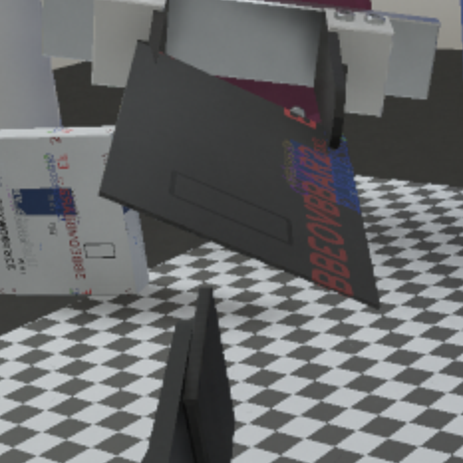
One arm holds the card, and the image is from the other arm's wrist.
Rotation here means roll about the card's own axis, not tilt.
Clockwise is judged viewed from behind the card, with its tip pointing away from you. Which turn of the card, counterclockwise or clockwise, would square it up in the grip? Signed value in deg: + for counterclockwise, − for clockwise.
-19.2
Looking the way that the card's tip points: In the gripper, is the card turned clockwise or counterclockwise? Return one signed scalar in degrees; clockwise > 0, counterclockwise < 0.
-19.2
